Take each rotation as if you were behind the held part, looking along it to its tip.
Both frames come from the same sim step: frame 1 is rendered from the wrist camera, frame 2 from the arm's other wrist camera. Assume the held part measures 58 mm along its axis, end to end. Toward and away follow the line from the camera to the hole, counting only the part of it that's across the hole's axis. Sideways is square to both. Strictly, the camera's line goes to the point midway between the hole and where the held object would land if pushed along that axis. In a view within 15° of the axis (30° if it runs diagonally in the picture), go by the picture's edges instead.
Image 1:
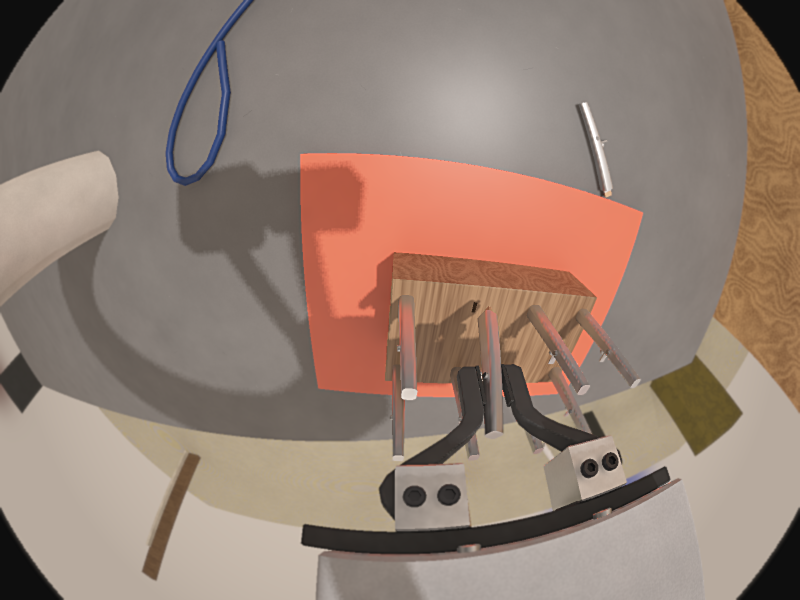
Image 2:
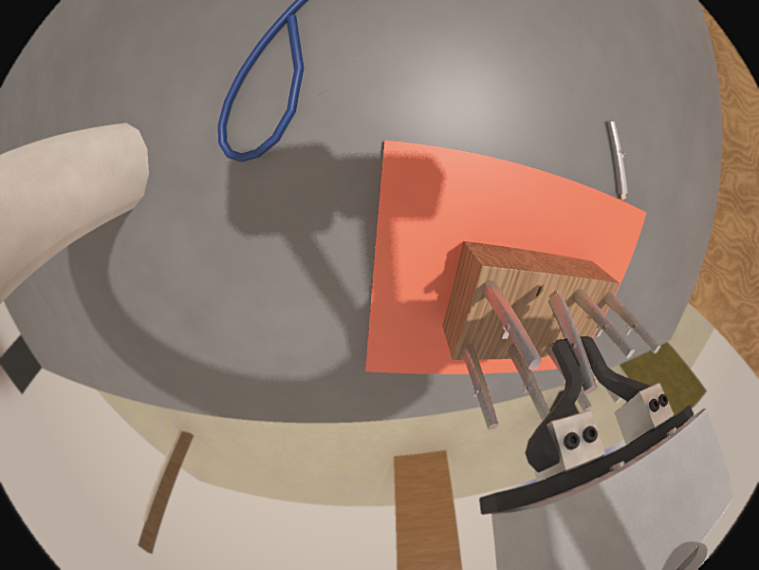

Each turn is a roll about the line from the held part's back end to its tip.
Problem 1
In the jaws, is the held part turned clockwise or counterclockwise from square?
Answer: Clockwise
